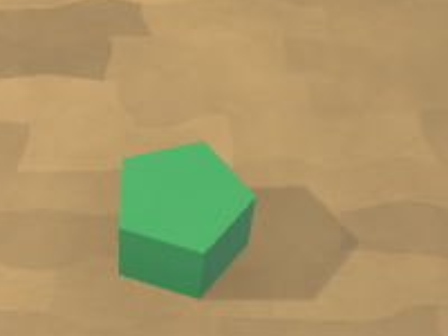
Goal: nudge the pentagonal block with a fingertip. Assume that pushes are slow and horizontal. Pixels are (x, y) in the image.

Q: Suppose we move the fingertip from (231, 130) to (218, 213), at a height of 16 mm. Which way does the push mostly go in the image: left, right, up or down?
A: down

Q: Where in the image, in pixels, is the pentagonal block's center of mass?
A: (179, 218)

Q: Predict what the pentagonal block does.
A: It slides, and turns clockwise by about 30° (seen from above).
